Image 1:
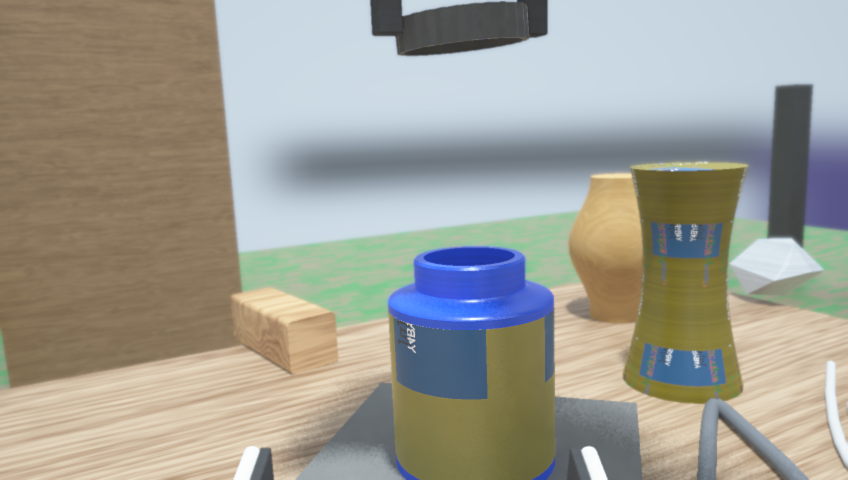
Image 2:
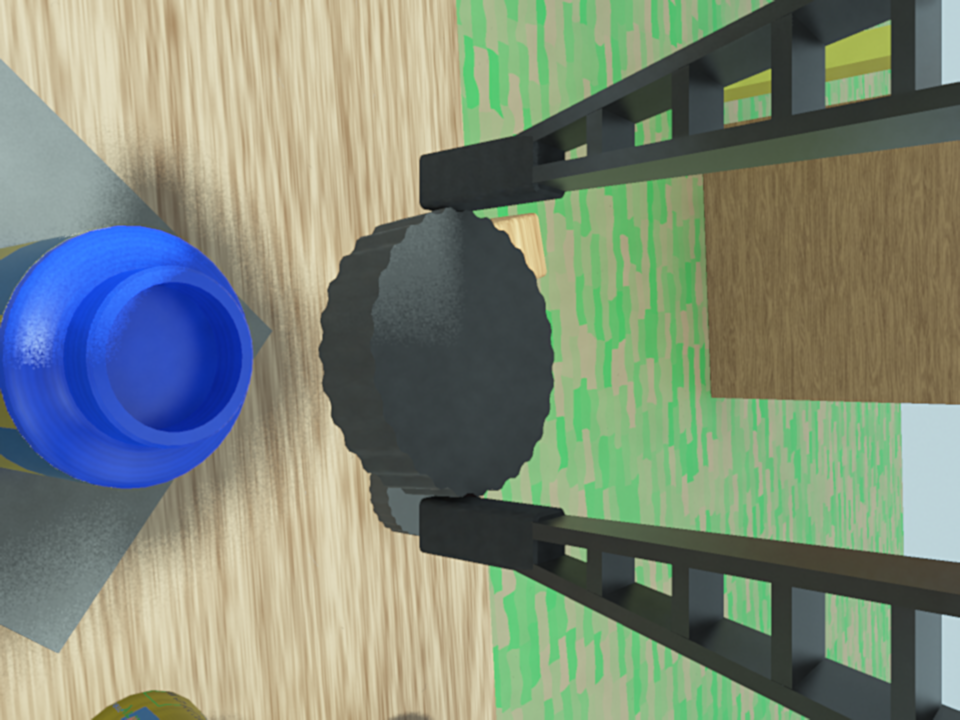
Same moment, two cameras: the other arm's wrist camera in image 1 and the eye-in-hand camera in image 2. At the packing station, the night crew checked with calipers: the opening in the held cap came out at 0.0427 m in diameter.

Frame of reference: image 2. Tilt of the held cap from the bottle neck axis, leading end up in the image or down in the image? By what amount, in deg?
4° down
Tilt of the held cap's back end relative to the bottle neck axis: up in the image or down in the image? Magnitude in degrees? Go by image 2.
4° up
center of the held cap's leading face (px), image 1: (462, 47)
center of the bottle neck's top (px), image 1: (468, 256)
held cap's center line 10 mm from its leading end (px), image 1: (459, 18)
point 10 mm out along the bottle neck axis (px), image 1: (468, 229)
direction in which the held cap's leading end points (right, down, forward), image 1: [0.11, 0.97, 0.20]
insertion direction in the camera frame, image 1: [0.04, 0.98, 0.17]
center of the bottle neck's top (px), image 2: (178, 357)
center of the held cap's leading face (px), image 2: (424, 356)
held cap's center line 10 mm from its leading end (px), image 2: (469, 352)
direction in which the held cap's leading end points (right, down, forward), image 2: [-0.78, 0.07, 0.62]
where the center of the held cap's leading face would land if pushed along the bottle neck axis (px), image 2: (178, 357)
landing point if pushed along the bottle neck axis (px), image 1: (469, 255)
